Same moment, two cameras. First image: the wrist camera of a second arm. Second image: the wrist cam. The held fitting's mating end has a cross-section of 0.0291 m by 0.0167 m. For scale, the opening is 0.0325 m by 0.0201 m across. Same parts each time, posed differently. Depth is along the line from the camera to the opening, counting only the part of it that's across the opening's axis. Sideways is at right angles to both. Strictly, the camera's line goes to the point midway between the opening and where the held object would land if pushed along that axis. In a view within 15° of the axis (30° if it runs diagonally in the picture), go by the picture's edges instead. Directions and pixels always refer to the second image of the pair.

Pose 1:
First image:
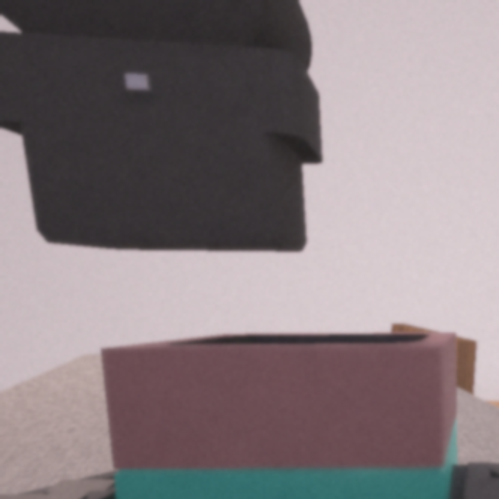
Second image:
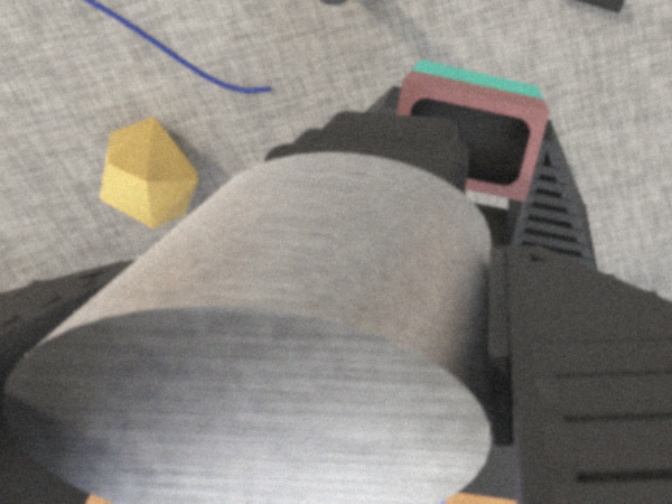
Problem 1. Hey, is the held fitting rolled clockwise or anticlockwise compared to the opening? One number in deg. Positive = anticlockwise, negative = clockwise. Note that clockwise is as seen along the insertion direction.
+8

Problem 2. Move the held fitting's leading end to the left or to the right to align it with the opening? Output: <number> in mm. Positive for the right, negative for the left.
+16.5

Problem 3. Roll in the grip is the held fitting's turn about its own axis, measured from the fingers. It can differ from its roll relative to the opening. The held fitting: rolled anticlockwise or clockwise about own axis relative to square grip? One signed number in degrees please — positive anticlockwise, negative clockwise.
-7

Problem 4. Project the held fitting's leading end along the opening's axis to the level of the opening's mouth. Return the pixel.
[405, 130]

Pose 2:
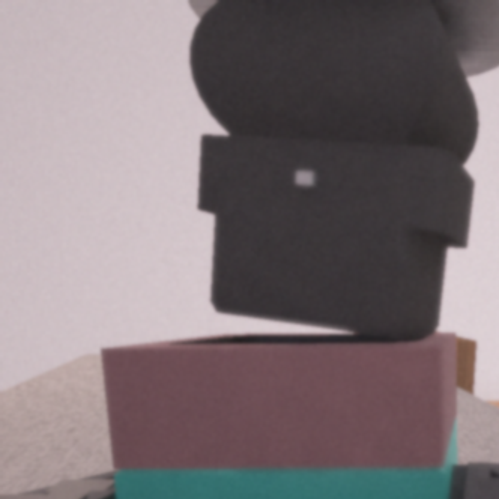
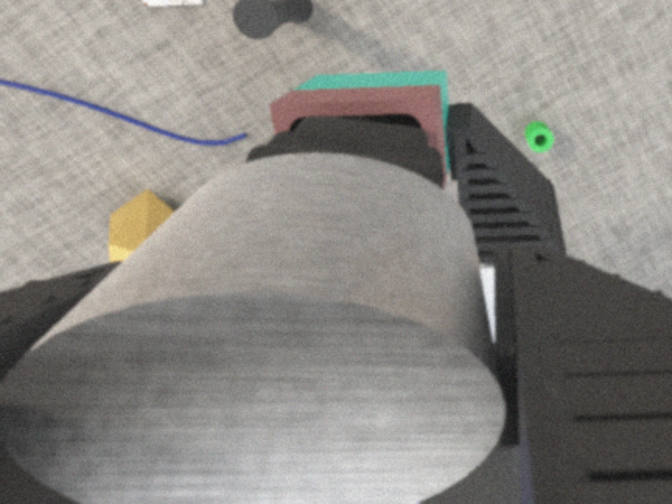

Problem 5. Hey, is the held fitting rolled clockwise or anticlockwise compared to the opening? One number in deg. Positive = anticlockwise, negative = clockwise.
-12

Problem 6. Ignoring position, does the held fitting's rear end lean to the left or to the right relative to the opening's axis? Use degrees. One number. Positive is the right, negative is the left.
+7

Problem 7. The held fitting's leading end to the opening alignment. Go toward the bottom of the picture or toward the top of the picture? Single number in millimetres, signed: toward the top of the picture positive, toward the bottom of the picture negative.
-1.2

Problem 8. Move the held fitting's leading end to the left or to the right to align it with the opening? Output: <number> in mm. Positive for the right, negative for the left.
-2.2

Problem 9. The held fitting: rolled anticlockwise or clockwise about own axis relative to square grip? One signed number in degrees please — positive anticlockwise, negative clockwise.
-12

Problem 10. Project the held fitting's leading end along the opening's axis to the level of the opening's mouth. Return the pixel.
[367, 149]

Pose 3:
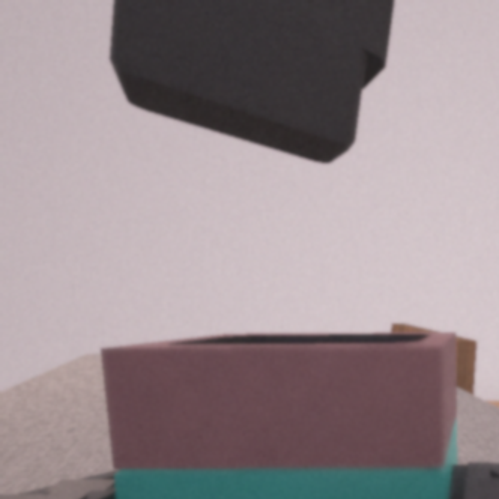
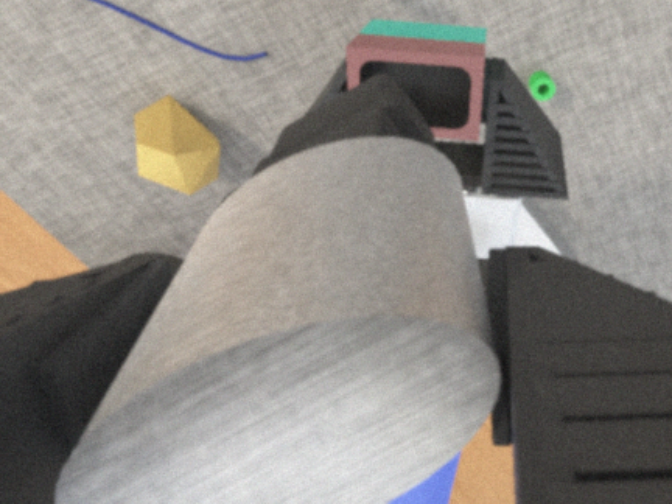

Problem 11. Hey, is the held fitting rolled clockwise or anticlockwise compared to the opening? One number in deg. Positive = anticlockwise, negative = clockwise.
+32

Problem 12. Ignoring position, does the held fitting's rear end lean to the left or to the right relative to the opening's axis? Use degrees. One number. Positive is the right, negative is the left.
+9

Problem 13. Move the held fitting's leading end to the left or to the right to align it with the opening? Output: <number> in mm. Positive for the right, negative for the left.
+10.7

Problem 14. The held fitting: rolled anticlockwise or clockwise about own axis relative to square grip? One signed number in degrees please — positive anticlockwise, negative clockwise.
+26

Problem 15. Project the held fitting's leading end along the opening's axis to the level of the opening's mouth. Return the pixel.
[380, 81]

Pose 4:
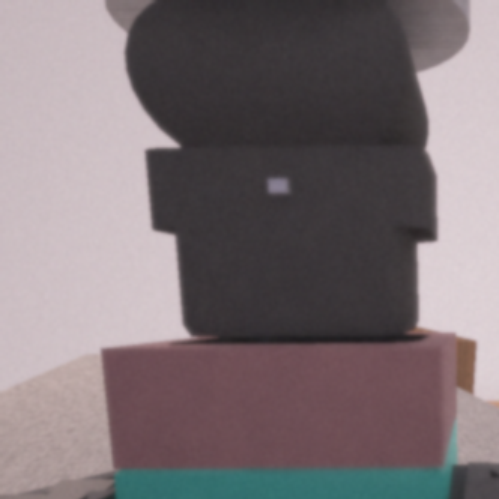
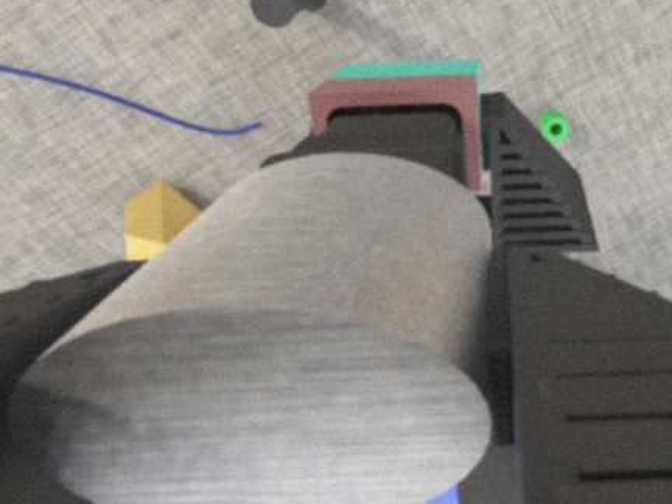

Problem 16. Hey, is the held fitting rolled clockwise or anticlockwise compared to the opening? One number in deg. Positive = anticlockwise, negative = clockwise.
0

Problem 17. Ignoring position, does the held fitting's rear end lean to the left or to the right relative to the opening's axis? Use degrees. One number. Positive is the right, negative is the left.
0

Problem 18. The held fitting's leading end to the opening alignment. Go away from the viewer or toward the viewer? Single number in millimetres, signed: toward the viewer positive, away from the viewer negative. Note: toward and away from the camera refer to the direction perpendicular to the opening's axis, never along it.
0.0

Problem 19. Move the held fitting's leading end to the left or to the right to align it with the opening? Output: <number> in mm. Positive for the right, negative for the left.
0.0

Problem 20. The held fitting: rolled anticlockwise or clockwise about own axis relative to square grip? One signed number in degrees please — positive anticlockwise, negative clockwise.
0

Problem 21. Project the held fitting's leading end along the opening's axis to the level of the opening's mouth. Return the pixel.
[397, 144]
